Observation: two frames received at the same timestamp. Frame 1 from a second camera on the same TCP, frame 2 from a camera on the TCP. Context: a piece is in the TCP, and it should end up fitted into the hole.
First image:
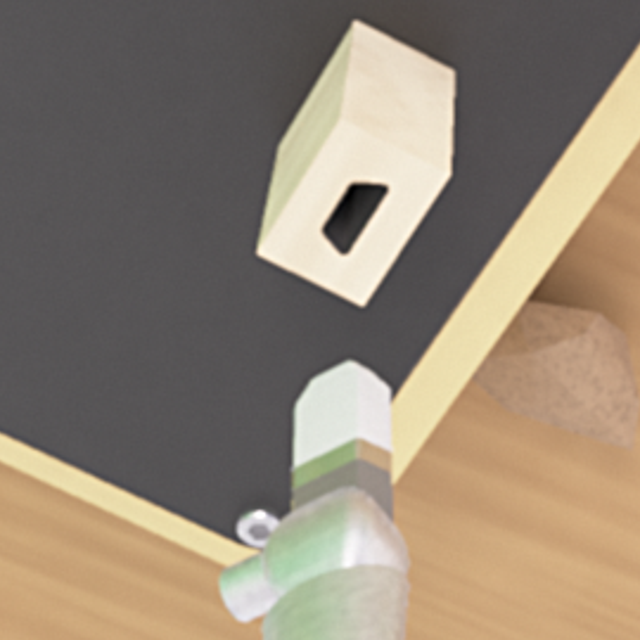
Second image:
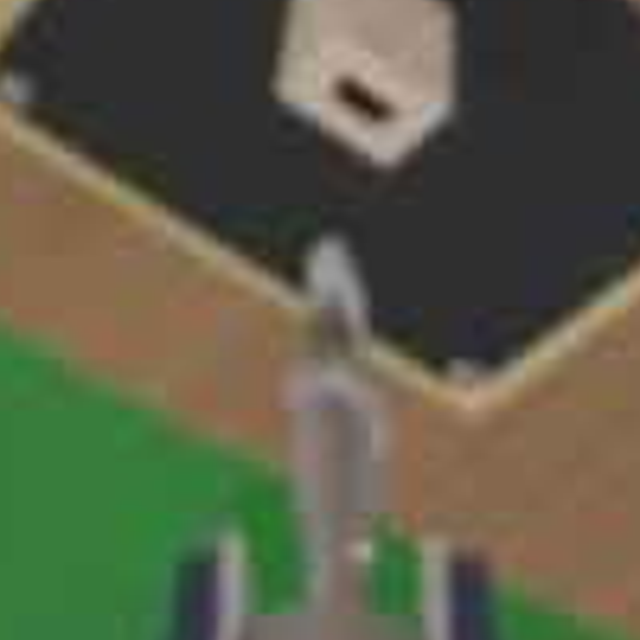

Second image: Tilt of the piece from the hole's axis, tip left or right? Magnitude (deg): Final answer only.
left, 3.9°
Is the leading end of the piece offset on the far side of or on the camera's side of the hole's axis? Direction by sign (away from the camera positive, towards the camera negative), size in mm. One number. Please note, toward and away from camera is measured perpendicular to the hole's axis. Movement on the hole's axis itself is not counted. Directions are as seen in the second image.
-0.8
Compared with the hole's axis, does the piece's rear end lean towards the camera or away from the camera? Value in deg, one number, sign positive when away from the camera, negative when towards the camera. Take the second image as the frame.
-3.6
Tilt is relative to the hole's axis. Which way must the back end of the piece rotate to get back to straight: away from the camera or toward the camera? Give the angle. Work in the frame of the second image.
Away from the camera, 3.6°
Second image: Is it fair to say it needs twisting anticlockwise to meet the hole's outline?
Yes
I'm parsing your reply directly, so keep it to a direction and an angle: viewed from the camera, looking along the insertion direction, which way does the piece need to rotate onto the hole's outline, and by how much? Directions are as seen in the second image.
counterclockwise 28.9°
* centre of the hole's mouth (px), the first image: x=352, y=214
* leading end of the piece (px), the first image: x=336, y=378
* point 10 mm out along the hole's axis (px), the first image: x=345, y=268
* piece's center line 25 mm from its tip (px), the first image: x=334, y=593
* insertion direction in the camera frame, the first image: [0.08, -0.44, 0.89]
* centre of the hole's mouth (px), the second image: x=363, y=102
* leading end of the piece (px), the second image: x=335, y=256
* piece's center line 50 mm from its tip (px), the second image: x=332, y=624
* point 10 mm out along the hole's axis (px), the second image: x=358, y=151
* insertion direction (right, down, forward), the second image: [0.09, -0.55, 0.83]
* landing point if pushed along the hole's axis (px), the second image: x=353, y=96
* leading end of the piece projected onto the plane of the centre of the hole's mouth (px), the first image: x=358, y=202
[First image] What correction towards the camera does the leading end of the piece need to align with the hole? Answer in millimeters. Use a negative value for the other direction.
-1.5
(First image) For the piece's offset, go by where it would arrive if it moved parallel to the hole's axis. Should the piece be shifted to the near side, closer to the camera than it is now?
No
